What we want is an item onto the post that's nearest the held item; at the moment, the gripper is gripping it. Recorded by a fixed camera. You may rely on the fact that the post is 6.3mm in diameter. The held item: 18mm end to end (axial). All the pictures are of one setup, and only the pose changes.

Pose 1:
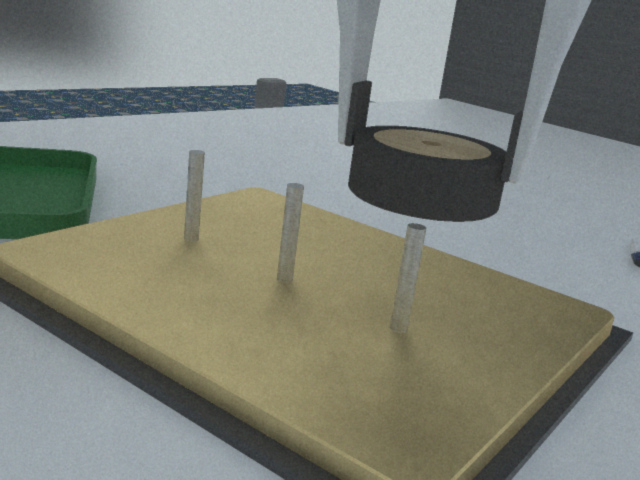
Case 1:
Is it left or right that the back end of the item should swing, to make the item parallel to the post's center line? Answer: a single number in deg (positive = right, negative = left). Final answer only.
0

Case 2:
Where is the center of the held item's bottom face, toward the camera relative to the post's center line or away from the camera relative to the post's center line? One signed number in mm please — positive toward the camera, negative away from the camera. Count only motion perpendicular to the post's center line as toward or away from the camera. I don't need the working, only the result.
0

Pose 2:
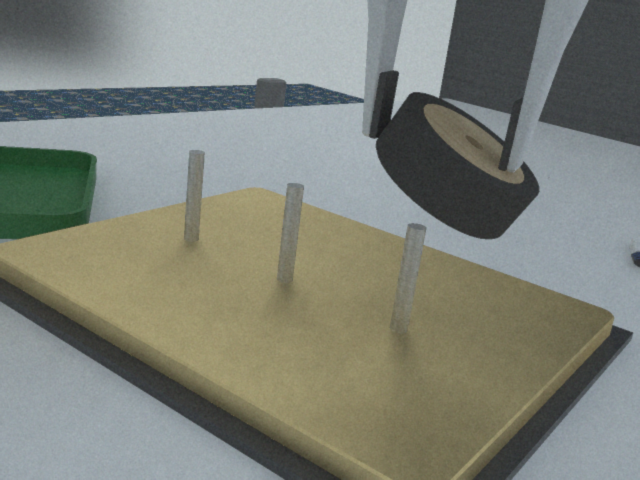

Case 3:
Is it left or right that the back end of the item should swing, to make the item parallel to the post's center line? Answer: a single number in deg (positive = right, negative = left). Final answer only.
-26

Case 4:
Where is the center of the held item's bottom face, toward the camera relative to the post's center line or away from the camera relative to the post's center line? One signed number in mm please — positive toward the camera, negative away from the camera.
+6

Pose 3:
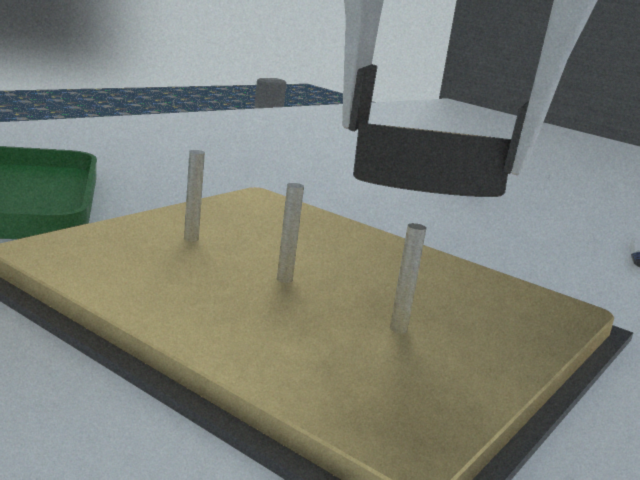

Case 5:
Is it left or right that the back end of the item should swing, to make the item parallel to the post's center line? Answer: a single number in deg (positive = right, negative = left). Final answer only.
+3

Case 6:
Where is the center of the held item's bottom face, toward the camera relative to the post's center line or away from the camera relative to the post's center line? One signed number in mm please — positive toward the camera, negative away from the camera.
-1

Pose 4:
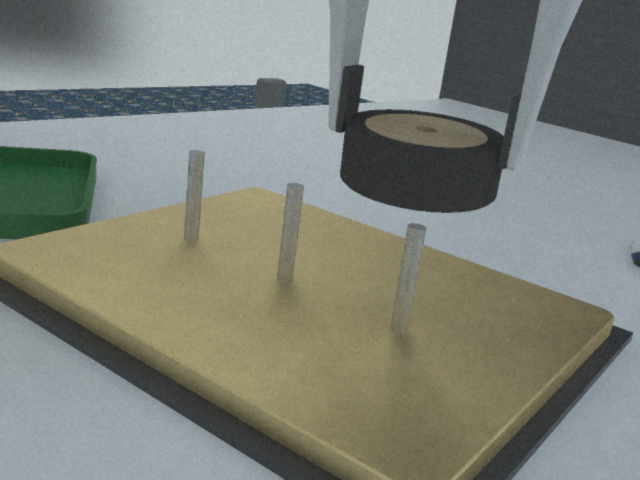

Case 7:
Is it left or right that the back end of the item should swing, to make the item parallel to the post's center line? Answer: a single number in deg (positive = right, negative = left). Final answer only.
+1

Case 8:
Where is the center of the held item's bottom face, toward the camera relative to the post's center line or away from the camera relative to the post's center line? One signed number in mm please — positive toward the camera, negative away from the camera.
+7

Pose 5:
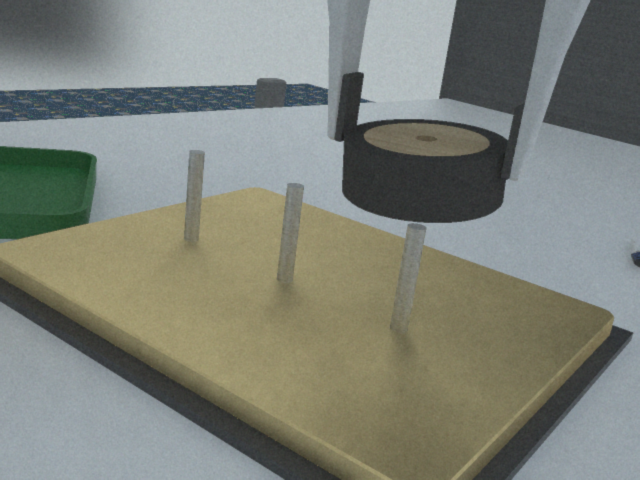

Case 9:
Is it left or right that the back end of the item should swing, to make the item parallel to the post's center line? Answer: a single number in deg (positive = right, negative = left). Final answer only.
+5

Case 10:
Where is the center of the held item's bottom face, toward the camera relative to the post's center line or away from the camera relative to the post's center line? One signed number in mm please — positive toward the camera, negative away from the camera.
+12

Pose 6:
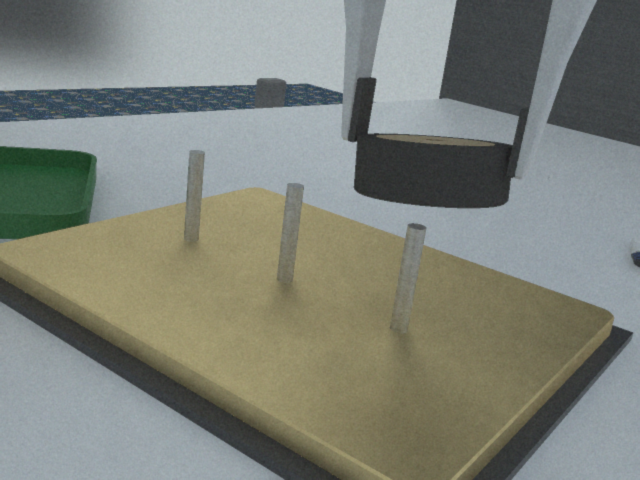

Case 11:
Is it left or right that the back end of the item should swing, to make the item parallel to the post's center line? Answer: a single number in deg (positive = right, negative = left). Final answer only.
+5

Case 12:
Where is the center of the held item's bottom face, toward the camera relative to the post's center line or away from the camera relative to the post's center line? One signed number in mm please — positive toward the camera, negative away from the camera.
+2
